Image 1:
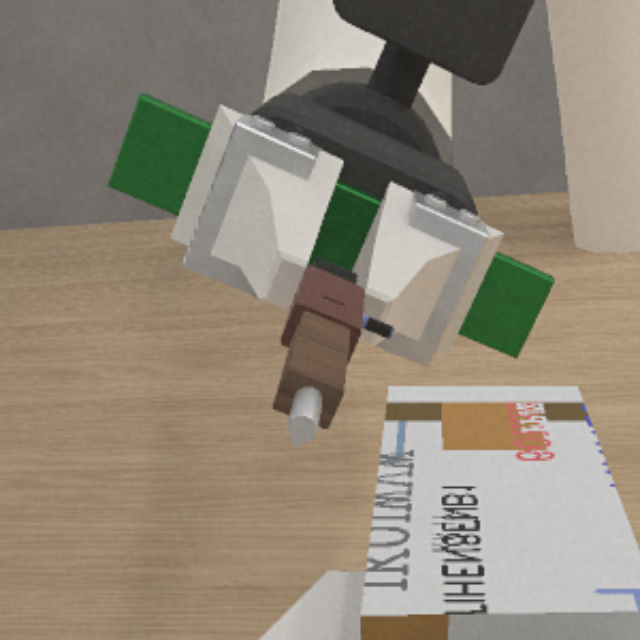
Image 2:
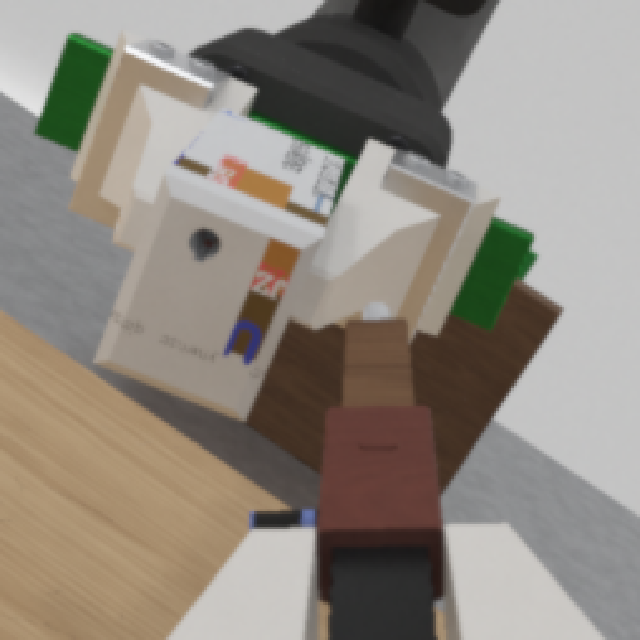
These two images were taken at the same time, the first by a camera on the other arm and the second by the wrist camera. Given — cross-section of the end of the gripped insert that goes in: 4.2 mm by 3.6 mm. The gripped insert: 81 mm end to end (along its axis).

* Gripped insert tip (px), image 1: (302, 429)
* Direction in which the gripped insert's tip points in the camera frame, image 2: [-0.04, -0.33, 0.94]
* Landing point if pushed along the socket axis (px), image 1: (302, 429)
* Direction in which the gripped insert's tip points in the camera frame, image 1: [0.13, 0.35, -0.93]
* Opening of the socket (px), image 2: (204, 243)
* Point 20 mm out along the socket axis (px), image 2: (177, 288)
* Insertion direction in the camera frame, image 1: [0.09, 0.35, -0.93]
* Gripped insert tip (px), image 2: (376, 314)
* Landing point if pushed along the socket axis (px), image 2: (376, 313)
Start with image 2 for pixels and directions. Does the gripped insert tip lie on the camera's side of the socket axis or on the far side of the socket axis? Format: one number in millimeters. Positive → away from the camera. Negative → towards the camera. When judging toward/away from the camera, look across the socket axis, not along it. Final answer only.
1.8
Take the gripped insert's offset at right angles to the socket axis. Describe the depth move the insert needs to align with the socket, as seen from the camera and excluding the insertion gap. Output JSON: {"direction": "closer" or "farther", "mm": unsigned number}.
{"direction": "closer", "mm": 1.8}
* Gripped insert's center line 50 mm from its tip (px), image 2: (379, 483)
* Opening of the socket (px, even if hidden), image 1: (506, 429)
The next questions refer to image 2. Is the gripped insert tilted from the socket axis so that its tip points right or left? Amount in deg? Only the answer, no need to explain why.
Left, 2°
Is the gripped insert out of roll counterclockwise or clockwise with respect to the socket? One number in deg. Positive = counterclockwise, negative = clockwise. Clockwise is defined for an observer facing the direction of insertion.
24
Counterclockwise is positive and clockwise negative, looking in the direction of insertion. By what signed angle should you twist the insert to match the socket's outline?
-24°
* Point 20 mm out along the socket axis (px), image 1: (497, 378)
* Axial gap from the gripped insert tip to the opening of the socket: 0.2 mm
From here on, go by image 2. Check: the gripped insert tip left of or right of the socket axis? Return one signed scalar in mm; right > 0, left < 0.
24.3
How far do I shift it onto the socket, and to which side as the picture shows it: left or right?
24.3 mm to the left
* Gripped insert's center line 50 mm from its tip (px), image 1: (324, 318)
